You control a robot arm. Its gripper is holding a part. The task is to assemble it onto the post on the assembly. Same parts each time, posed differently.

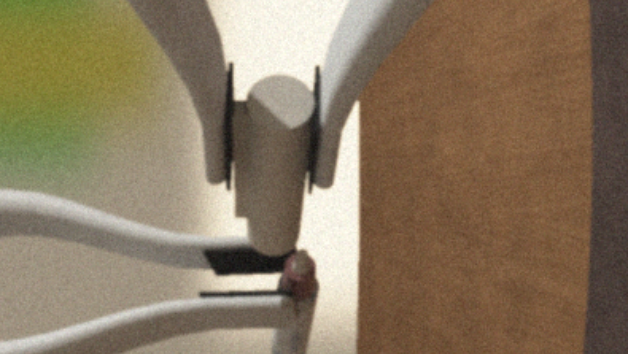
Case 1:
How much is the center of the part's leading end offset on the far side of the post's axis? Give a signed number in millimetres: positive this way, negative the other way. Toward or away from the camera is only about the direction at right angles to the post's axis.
2.7
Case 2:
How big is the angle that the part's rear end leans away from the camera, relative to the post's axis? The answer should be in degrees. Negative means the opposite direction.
0
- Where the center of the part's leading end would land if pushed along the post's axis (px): (273, 238)
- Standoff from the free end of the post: 2.7 mm

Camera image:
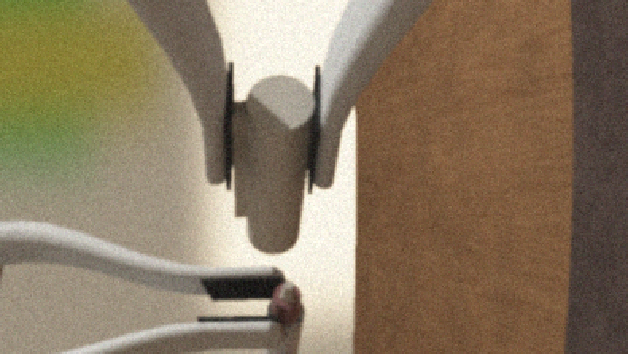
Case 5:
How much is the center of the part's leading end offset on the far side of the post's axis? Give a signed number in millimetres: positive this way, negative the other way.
0.0
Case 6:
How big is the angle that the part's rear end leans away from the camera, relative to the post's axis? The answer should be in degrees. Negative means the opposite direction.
0
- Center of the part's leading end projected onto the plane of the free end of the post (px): (269, 282)
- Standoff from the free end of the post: 25.5 mm

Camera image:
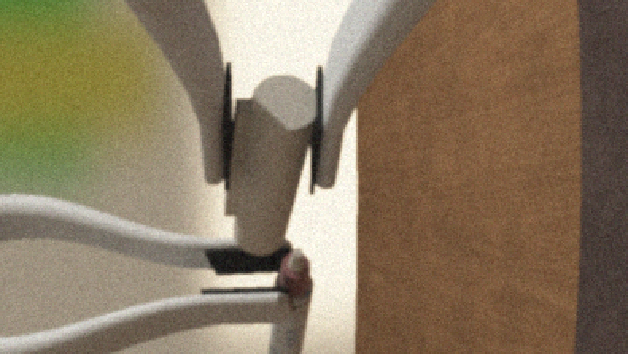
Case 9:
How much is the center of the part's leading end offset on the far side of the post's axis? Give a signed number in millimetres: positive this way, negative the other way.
-3.1
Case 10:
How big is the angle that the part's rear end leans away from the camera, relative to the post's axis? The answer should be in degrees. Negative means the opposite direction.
-1
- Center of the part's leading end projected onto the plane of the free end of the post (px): (258, 262)
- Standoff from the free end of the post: 13.7 mm

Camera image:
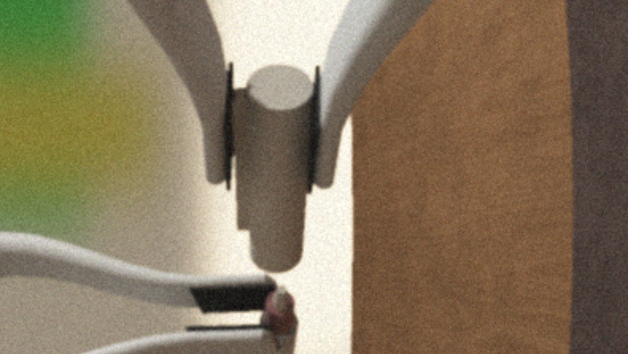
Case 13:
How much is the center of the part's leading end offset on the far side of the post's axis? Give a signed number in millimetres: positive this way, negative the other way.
-1.7
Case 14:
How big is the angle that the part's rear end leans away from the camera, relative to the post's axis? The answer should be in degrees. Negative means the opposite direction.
6
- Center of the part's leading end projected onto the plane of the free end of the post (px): (272, 295)
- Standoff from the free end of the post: 18.3 mm

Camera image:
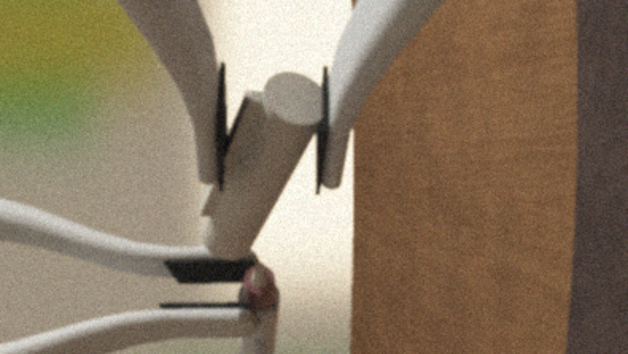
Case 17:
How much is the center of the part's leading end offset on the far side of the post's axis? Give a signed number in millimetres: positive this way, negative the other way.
4.5
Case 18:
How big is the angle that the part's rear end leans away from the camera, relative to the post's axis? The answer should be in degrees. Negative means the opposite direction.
6
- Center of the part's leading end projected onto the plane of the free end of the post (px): (227, 247)
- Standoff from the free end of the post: 5.2 mm
